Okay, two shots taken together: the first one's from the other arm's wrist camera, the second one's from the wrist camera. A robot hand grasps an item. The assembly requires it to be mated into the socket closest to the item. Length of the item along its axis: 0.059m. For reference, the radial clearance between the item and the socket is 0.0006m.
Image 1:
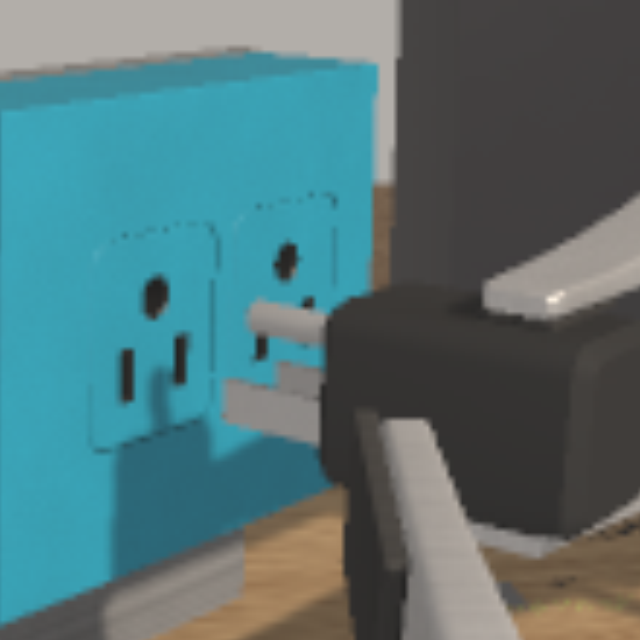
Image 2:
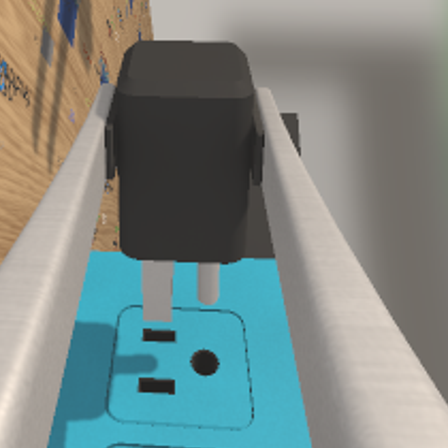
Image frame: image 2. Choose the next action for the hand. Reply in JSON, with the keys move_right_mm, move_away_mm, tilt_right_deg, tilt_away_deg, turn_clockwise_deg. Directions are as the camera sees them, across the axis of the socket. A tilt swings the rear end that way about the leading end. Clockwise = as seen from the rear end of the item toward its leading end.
{"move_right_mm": -0.1, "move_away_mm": -0.4, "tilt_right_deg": 0, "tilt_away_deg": 0, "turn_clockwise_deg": 0}

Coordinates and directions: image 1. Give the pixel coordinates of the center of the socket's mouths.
[154, 335]

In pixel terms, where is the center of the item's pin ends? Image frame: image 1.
[252, 355]

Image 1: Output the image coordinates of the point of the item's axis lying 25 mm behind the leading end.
[400, 387]

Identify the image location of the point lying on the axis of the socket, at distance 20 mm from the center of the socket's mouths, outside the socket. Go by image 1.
[263, 358]

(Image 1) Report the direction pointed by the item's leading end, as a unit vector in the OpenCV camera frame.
[-0.73, -0.08, 0.68]

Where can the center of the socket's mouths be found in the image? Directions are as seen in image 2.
[179, 360]

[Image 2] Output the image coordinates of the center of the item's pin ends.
[181, 296]

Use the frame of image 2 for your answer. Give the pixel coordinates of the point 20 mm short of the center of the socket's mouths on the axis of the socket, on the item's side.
[180, 292]

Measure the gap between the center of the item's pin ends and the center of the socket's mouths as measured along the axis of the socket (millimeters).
18.4

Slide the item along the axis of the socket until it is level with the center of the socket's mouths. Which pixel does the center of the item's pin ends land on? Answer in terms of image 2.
[180, 359]

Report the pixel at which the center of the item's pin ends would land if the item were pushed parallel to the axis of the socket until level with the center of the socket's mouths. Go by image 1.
[153, 334]
